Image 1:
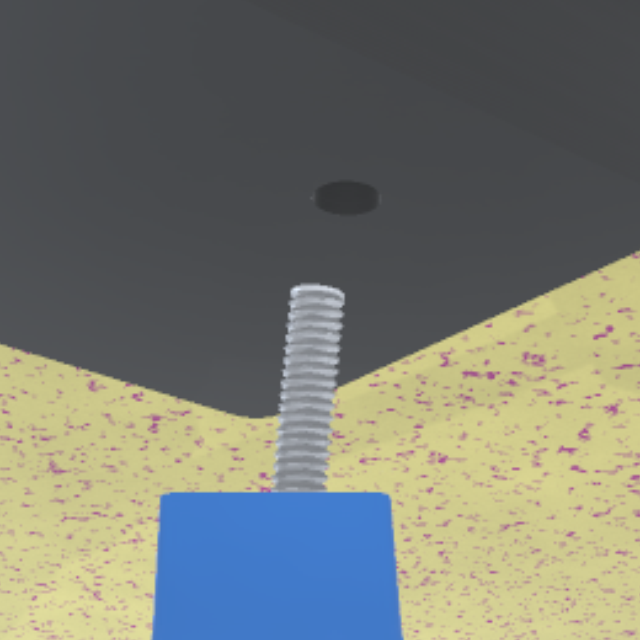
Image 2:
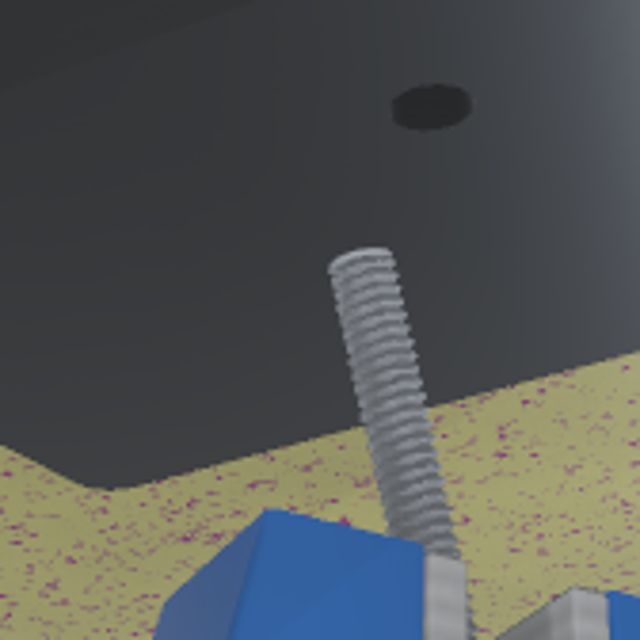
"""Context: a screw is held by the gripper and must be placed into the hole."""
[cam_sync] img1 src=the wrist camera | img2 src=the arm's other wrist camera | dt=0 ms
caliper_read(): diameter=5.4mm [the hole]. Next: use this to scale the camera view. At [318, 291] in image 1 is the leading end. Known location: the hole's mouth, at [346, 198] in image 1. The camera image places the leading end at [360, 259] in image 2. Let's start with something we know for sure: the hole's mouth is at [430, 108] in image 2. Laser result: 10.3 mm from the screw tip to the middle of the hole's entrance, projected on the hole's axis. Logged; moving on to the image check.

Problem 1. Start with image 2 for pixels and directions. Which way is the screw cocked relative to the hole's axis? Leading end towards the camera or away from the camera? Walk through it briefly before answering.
If it were straight, the screw would be seen about 63° from end-on
It's seen about 72° from end-on
Its back end leans 72 - 63 = 9° away from the camera, so its leading end points towards the camera
Answer: Towards
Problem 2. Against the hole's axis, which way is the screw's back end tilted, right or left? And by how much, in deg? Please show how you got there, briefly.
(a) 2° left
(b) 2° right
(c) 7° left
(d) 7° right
Leading end at [360, 259]
10 mm back along its center line: [397, 424]
If it were straight, that would be at [374, 419]
The difference has a component of 21.8 px right
At about 17.82 px/mm, that's 21.8 / 17.82 = 1.2 mm
Its back end leans asin(1.2 / 10) = 7° that way, so its leading end points left
Answer: d
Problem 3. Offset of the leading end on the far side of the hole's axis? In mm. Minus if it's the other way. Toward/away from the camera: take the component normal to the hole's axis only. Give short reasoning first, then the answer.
Image 2: leading end at [360, 259], hole at [430, 108]
Image 1: leading end at [318, 291], hole at [346, 198]
Let g be the gap along the axis, d the offset away from image 2's camera, and s the offset to the right in image 2
s ≈ -5.2 mm
In image 2 it looks 8.3 mm out along the axis: 0.85 g + 0.52 d + 0.01 s = 8.3
In image 1 it looks -1.9 mm across the axis (right is positive): -0.87 d + 0.49 s = -1.9
Solving: g = 10.3 mm, d = -0.7 mm
Answer: -0.7
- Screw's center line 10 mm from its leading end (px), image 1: [304, 431]
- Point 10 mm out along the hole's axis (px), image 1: [344, 317]
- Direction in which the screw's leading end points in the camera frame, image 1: [0.11, -0.94, 0.34]
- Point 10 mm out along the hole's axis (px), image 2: [447, 251]
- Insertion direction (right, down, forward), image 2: [-0.10, -0.84, 0.53]
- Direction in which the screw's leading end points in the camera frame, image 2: [-0.22, -0.89, 0.39]
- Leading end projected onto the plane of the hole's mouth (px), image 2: [347, 110]
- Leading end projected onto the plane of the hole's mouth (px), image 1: [321, 166]
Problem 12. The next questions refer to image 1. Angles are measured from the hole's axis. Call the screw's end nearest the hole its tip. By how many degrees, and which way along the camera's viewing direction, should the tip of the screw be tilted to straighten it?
10° away from the camera
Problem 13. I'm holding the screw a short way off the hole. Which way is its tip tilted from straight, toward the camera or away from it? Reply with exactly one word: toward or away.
toward
